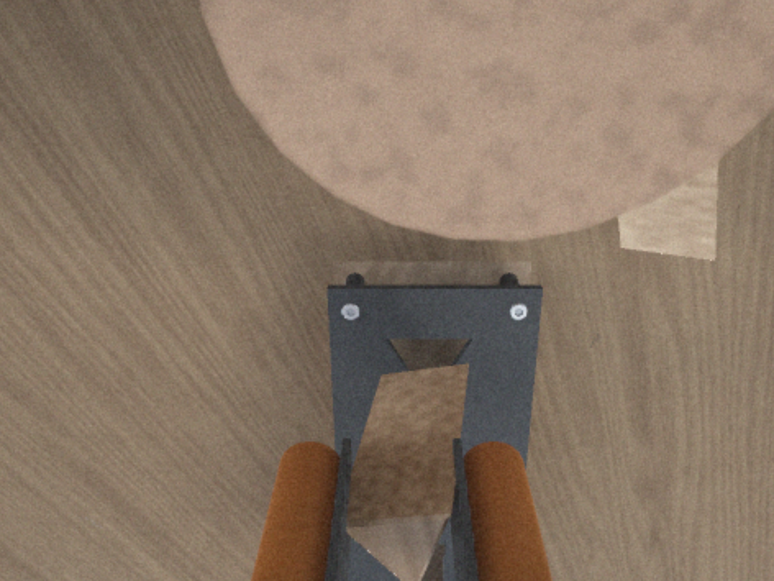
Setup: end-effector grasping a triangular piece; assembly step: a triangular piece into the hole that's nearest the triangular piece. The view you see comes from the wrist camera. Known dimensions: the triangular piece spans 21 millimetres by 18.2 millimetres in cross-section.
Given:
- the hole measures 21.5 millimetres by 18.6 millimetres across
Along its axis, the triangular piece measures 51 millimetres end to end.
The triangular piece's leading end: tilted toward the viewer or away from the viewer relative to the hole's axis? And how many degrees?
Toward, 1 degree

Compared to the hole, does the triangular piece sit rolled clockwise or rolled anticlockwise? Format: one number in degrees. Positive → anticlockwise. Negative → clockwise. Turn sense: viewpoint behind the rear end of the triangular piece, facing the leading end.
13

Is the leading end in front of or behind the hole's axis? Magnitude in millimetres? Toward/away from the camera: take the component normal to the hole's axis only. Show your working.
Leading end at x=430, y=389, hole at x=429, y=361
Gap along the axis ≈ 9.9 mm
Pushed straight in, it lands at x=429, y=368
Its miss has a component of 7.6 px away from the viewer
Scale that way ≈ 3.51 px/mm
Offset = 7.6 / 3.51 = 2.2 mm
So: Behind, 2.2 mm

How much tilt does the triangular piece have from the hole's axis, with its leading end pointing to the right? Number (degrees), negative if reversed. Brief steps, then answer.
Leading end at x=430, y=389
50 mm back along its center line: x=400, y=541
If it were straight, that would be at x=440, y=536
The difference has a component of 39.9 px to the left
At about 5.64 px/mm, that's 39.9 / 5.64 = 7.1 mm
Its rear end leans asin(7.1 / 50) = 8° that way, so its leading end points to the right
So: 8

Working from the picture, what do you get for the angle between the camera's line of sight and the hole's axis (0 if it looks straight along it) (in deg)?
29 degrees
